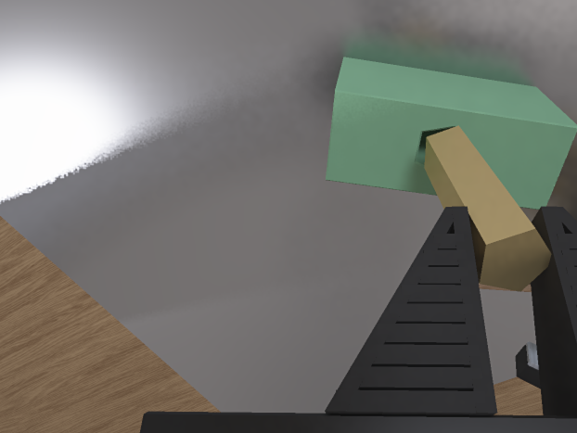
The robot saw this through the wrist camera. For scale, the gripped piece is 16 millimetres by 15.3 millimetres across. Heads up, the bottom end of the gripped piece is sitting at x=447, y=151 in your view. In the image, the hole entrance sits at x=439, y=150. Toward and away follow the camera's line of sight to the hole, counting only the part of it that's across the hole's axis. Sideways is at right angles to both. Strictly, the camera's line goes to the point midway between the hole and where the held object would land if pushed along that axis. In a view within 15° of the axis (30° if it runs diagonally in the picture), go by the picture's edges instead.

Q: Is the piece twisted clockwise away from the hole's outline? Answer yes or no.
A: No
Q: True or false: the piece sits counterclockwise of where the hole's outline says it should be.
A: True.
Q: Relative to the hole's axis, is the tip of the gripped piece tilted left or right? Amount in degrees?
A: 6° left
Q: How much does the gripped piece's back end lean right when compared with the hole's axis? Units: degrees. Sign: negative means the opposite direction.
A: 6
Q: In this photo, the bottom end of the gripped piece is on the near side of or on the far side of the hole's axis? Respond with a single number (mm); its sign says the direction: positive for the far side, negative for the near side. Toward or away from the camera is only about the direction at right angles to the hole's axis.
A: -4
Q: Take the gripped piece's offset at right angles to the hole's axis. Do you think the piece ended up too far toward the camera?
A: Yes
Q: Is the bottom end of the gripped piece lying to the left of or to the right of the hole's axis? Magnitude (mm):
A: 2 mm right
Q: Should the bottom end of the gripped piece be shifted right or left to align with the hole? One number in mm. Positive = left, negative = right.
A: 2
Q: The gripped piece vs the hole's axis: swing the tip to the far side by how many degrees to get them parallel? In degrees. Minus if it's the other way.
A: 4
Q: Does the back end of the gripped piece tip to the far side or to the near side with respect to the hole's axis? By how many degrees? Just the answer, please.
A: 4° to the far side
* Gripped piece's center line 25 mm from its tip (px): x=471, y=190
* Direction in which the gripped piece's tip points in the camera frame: [-0.10, -0.57, 0.82]
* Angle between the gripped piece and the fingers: 30°
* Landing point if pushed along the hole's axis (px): x=442, y=137
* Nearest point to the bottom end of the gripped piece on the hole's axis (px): x=444, y=165
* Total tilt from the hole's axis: 7°
